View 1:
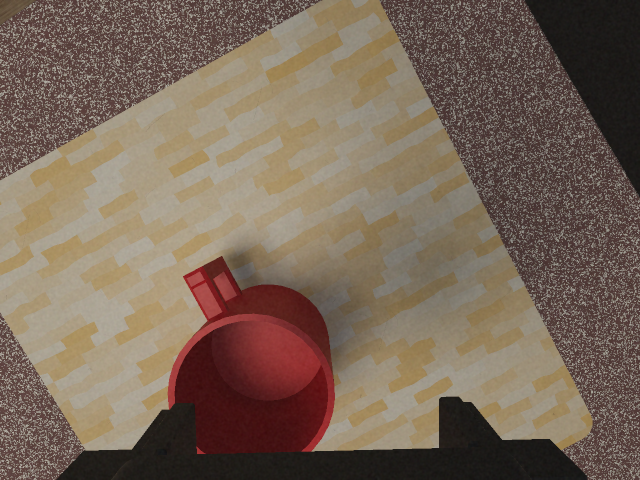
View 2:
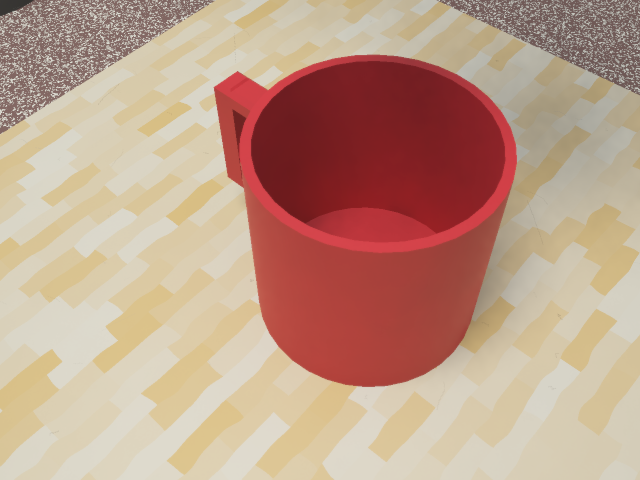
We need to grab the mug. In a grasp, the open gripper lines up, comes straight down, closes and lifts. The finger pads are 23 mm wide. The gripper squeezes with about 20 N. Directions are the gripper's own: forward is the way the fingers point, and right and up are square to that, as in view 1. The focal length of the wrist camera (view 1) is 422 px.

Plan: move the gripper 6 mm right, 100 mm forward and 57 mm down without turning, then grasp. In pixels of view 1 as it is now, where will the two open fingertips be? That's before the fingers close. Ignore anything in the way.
(256, 438) and (398, 434)

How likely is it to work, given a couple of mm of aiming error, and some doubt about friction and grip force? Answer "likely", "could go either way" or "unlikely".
unlikely

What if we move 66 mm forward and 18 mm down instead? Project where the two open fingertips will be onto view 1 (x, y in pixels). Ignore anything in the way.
(234, 401) and (400, 397)

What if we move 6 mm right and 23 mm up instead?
(212, 372) and (456, 366)
